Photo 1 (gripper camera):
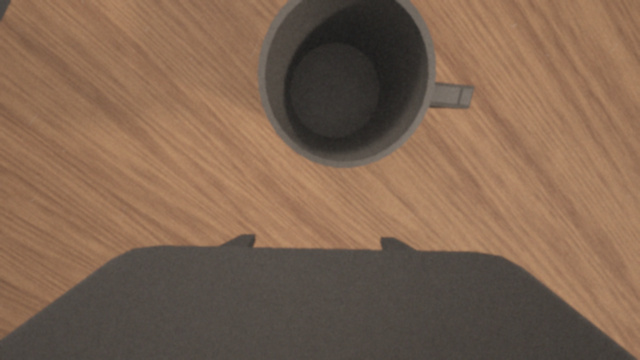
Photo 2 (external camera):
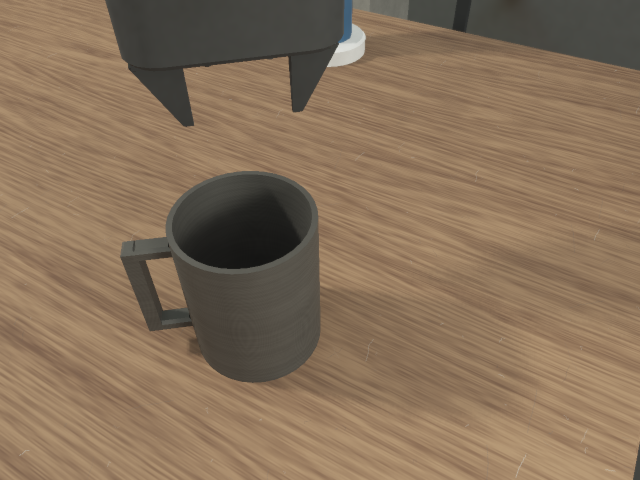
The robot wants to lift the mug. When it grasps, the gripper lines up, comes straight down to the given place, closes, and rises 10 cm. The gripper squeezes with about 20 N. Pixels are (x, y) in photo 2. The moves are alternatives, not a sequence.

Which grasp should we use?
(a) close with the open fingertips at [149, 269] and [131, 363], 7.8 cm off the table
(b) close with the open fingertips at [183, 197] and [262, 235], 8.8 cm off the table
(b)
